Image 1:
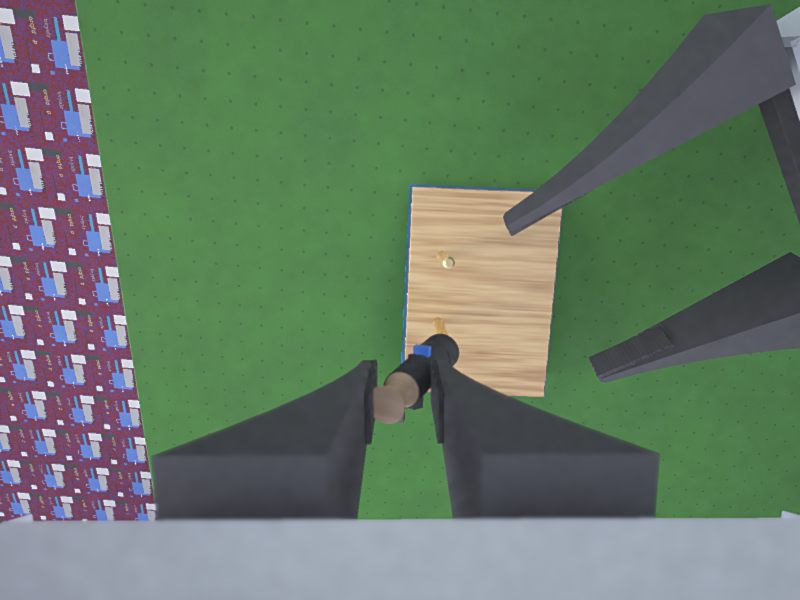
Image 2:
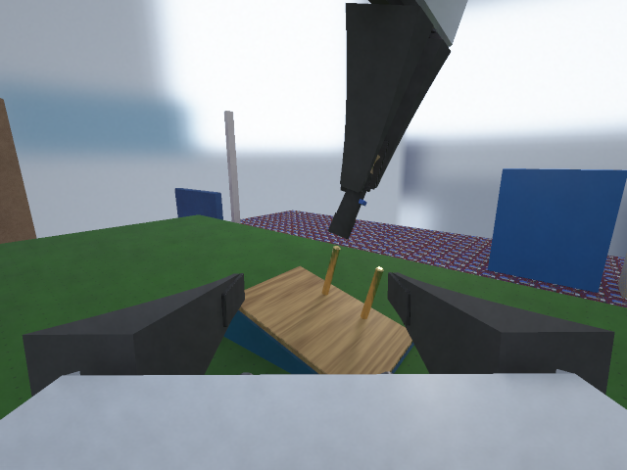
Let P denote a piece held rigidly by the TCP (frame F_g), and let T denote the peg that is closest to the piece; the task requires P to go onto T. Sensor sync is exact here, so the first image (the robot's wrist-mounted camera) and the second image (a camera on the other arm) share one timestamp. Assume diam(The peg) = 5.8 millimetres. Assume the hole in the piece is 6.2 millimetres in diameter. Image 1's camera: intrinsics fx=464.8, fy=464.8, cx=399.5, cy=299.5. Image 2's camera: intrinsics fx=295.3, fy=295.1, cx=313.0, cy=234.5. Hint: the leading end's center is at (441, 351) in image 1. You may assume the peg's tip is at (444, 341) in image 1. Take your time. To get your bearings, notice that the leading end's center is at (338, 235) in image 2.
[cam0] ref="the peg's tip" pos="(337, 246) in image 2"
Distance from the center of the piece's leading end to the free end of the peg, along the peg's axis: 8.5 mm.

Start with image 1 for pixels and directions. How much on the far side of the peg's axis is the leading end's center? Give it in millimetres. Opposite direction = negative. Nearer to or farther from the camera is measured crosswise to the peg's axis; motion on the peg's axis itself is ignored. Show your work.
Image 1: leading end at (441, 351), peg at (444, 341)
Image 2: leading end at (338, 235), peg at (337, 246)
Let g be the gap along the axis, d the offset away from image 1's camera, and s the offset to the right in image 1
s ≈ -3.0 mm
In image 1 it looks 4.1 mm out along the axis: 0.27 g + 0.96 d + 0.02 s = 4.1
In image 2 it looks 9.1 mm out along the axis: 0.92 g + 0.05 d - 0.4 s = 9.1
Solving: g = 8.5 mm, d = 1.9 mm
Answer: 1.9
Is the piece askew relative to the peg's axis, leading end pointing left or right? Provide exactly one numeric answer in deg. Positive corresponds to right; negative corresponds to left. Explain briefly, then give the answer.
Leading end at (441, 351)
50 mm back along its center line: (404, 387)
If it were straight, that would be at (452, 388)
The difference has a component of 45.7 px left
At about 2.69 px/mm, that's 45.7 / 2.69 = 17.0 mm
Its rear end leans asin(17.0 / 50) = 20° that way, so its leading end points right
Answer: 20
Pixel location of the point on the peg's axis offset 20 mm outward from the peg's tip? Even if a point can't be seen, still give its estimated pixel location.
(448, 352)
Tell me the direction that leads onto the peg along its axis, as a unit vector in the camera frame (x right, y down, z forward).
[0.01, -0.16, 0.99]
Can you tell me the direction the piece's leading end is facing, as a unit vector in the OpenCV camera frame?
[0.36, -0.17, 0.92]
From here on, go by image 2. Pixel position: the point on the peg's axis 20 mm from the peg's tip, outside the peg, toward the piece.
(343, 223)
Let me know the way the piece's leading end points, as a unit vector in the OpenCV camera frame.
[-0.38, 0.92, 0.07]
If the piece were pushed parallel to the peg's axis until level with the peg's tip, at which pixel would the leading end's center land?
(335, 244)
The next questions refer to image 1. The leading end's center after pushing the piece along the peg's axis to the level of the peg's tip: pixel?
(440, 346)
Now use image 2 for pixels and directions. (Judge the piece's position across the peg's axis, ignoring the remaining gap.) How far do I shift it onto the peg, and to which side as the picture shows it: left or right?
1.6 mm to the right
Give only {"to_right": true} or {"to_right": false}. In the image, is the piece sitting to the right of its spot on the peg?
{"to_right": false}
